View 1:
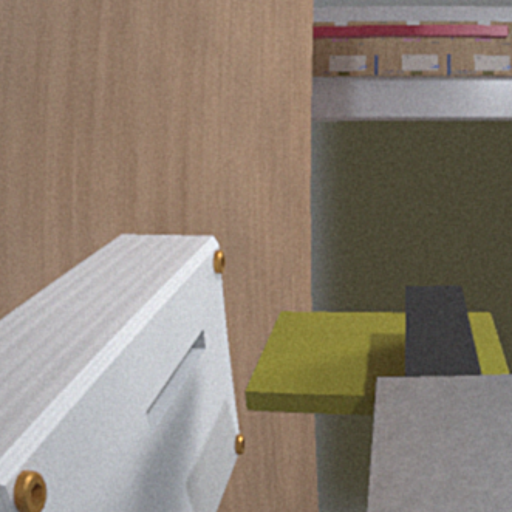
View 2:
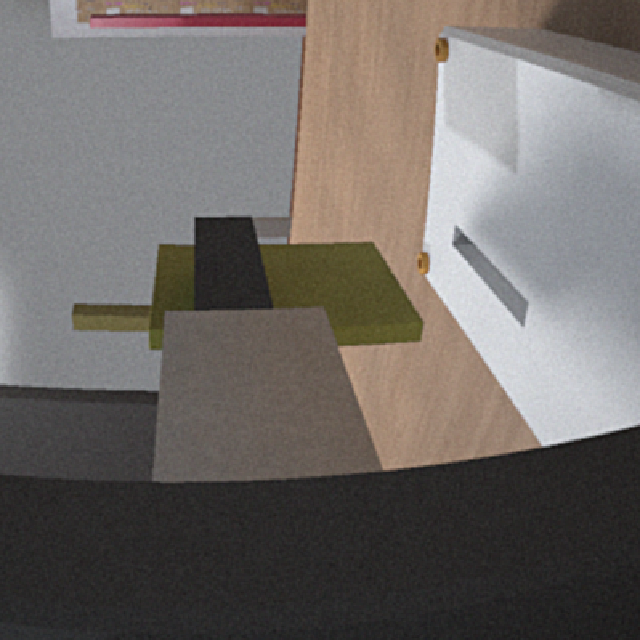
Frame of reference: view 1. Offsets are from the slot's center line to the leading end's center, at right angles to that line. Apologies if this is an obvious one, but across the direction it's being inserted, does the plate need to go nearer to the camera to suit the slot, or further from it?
nearer

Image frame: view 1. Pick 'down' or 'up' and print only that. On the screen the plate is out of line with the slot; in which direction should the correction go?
down
